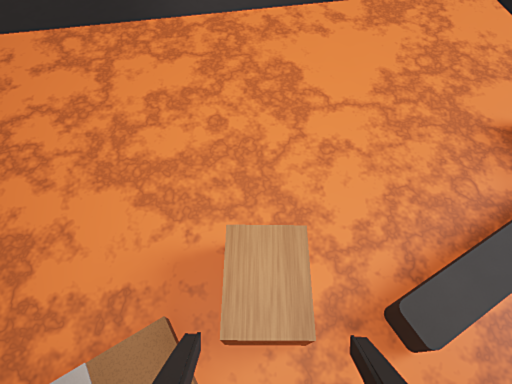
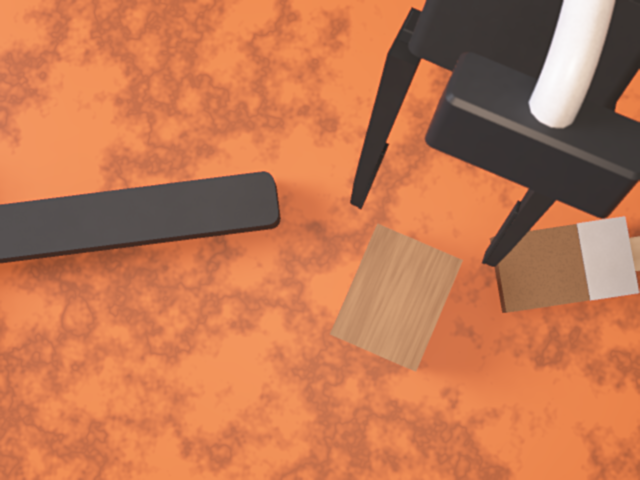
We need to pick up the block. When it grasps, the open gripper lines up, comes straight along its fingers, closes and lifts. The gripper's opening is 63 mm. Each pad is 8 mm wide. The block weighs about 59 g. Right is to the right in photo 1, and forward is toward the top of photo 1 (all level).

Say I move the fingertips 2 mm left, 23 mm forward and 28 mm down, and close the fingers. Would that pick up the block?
Yes.
